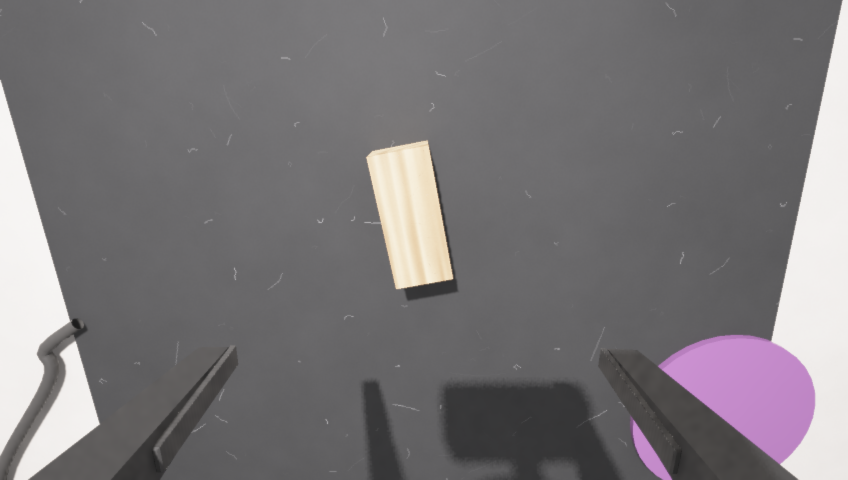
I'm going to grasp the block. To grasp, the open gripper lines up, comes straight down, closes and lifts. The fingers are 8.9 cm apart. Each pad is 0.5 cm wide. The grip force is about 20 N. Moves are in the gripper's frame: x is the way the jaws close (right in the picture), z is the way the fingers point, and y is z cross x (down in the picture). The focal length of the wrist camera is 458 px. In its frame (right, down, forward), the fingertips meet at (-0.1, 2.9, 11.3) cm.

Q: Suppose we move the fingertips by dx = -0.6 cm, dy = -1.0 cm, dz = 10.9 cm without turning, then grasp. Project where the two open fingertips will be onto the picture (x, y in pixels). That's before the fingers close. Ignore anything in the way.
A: (310, 211) and (501, 212)

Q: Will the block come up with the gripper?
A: Yes.
